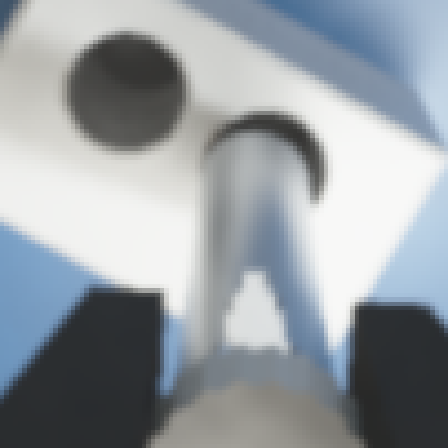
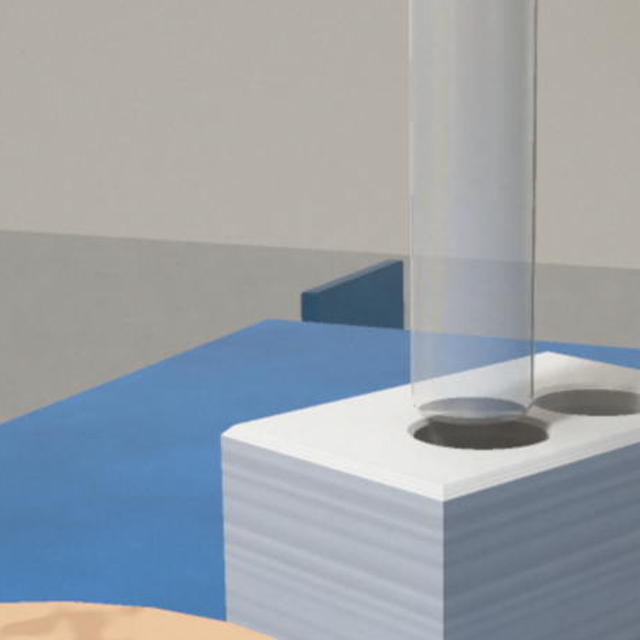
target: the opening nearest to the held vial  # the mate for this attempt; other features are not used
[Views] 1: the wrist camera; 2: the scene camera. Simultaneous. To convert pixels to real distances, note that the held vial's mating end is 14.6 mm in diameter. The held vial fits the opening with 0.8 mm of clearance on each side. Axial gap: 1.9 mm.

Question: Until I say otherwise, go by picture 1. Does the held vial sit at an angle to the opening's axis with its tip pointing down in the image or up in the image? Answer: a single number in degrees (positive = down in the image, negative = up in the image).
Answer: 0

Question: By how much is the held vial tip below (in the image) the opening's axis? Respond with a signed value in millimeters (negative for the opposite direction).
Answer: 1.5

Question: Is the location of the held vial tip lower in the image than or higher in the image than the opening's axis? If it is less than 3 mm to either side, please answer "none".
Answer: none

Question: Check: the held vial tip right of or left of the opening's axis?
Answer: left

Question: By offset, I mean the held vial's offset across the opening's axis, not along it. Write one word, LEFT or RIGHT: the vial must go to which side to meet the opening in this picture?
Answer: RIGHT

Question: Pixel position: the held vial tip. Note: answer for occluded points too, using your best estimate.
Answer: (253, 184)

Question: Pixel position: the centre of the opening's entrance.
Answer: (265, 170)

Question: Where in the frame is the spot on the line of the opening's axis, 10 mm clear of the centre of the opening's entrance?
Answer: (266, 186)

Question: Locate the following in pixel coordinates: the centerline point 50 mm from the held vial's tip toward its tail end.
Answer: (254, 280)

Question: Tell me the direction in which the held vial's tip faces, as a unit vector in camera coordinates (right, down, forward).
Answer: [0.00, -0.20, 0.98]

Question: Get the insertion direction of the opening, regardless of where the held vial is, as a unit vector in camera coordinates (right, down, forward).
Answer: [0.00, -0.20, 0.98]

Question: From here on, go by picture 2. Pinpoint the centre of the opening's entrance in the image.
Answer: (481, 429)

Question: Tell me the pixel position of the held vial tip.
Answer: (472, 410)

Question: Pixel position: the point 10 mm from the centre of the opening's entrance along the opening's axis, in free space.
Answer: (481, 347)

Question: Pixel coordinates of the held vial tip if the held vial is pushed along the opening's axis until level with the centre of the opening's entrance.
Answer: (472, 425)

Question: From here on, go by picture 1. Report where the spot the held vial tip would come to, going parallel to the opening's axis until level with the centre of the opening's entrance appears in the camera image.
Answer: (253, 181)

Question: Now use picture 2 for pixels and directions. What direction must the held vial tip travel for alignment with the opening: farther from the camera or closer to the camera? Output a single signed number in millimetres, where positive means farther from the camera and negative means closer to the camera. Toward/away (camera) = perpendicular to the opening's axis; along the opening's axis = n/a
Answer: -2.0

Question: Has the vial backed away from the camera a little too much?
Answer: Yes
